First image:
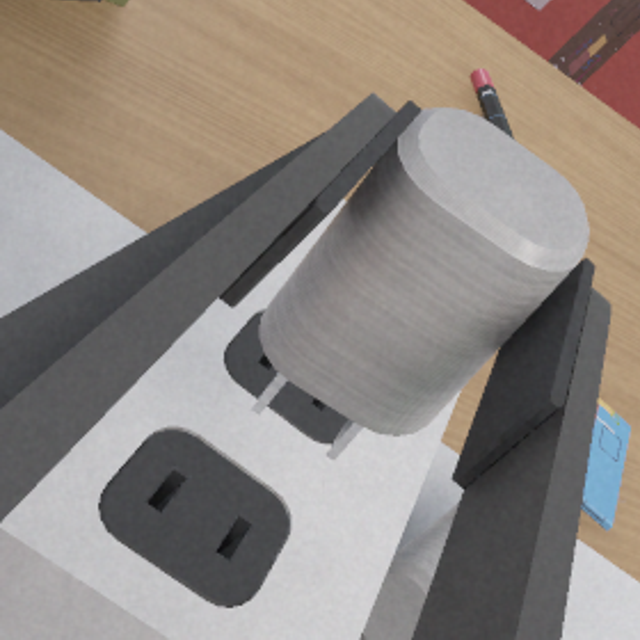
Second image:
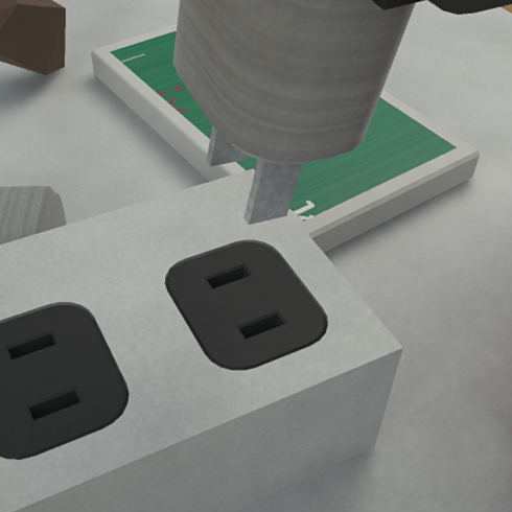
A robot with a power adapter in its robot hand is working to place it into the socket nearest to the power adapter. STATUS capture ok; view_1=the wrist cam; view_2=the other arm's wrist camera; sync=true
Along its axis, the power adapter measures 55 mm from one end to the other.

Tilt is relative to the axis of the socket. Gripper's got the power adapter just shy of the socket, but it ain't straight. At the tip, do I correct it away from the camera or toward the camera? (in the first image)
Toward
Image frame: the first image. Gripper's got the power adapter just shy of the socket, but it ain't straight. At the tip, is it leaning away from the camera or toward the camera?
Away
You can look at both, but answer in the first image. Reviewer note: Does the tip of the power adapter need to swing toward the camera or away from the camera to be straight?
The tip needs to swing 8° toward the camera.
